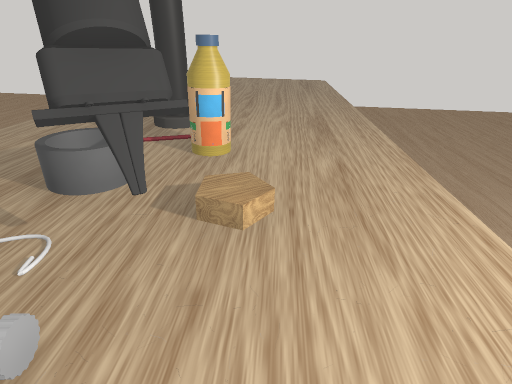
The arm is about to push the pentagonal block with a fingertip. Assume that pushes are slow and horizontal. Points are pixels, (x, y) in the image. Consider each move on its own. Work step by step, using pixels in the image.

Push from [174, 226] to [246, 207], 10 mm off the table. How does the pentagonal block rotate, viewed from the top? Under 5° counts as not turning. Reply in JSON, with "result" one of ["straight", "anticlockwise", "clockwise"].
Center of mass: [233, 197]
Looking along the push, its line passes 19 mm right of the center of mass.
Pushing on the right turns it counterclockwise.
Answer: {"result": "anticlockwise"}

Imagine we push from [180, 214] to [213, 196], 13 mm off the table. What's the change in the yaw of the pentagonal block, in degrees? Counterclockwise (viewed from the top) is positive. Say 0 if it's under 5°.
Center of mass: [233, 197]
Looking along the push, its line passes 17 mm left of the center of mass.
Pushing on the left turns it clockwise.
Answer: -20

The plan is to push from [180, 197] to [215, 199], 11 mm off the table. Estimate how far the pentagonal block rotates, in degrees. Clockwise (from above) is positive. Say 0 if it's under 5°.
Center of mass: [233, 197]
Looking along the push, its line passes 1 mm right of the center of mass.
That leaves almost no lever to turn it.
Answer: 0
